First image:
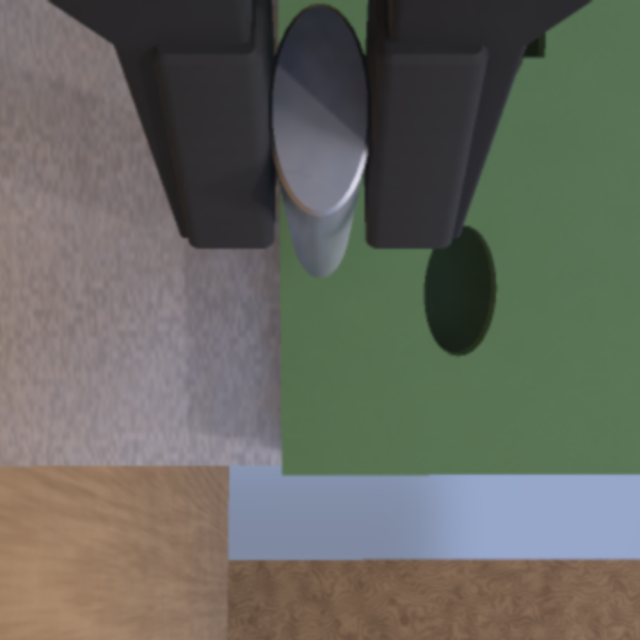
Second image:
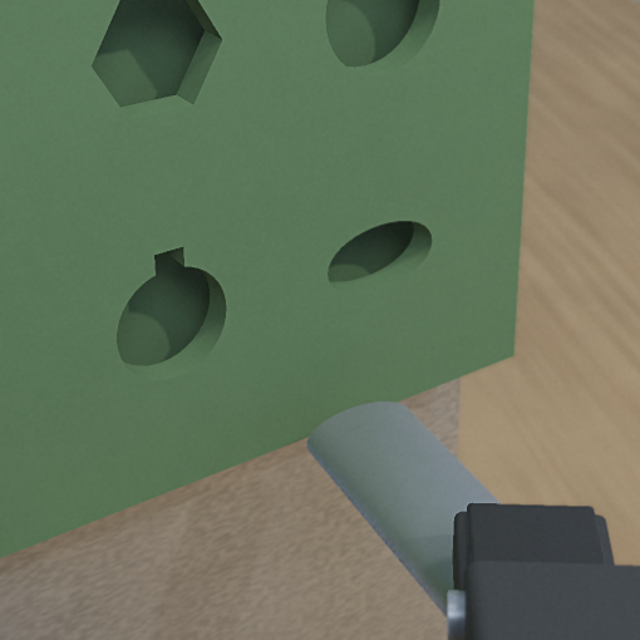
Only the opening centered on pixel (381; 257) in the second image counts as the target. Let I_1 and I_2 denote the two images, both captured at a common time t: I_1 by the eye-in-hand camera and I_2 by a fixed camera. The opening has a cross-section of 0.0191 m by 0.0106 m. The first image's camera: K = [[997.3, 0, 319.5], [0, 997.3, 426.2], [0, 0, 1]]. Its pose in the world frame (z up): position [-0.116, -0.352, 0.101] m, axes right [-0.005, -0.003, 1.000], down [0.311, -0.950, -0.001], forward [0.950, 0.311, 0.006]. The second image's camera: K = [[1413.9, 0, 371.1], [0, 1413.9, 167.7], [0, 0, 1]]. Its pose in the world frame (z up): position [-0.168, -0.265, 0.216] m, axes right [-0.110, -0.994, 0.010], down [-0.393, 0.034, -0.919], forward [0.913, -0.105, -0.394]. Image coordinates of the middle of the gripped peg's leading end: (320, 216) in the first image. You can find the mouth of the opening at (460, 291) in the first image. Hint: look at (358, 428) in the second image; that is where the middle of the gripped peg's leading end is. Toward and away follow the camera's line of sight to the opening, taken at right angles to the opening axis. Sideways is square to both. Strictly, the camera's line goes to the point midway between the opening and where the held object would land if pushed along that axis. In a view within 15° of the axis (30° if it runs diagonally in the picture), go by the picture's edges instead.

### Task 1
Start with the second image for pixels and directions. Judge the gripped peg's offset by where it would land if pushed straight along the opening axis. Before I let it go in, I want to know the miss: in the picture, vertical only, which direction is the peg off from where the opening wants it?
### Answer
Down

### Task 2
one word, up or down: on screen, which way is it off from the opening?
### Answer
down

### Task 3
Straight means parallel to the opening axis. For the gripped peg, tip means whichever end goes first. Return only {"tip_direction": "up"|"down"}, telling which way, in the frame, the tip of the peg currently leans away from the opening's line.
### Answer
{"tip_direction": "up"}

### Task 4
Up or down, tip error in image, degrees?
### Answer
Up 6.0°

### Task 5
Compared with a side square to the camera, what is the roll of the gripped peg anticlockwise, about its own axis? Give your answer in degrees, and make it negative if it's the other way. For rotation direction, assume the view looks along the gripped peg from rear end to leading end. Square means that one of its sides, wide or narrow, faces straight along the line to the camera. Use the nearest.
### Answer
-34.6

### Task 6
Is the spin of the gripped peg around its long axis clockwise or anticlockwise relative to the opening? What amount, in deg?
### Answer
0.0 degrees

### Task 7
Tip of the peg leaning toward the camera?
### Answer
No

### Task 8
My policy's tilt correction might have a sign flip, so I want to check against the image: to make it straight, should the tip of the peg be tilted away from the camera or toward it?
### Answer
The tip should be tilted toward the camera.

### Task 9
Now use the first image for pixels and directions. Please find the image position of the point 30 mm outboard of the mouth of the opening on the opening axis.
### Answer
(497, 308)

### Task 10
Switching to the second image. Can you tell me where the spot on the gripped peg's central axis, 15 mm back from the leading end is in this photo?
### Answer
(408, 484)

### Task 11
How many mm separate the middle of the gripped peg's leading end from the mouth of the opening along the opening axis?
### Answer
9.4 mm

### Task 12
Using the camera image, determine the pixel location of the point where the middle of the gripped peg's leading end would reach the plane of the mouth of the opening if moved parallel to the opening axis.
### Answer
(321, 399)

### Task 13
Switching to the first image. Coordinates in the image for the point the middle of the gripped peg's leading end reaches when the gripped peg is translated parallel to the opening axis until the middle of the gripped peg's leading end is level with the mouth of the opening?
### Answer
(319, 216)
